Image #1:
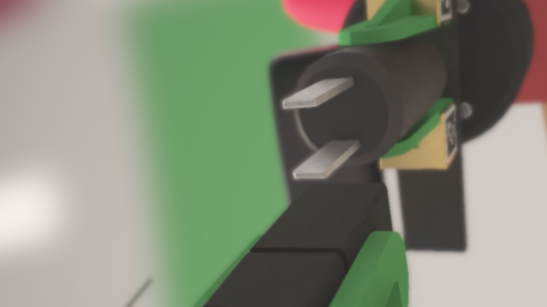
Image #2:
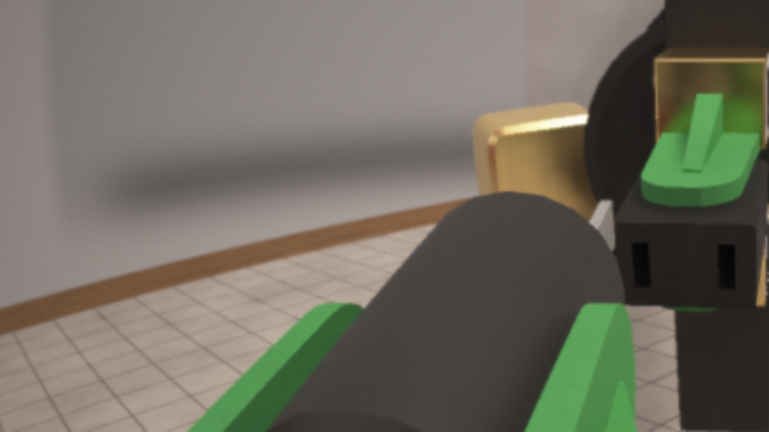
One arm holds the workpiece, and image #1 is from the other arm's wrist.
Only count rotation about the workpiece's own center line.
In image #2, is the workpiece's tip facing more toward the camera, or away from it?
away
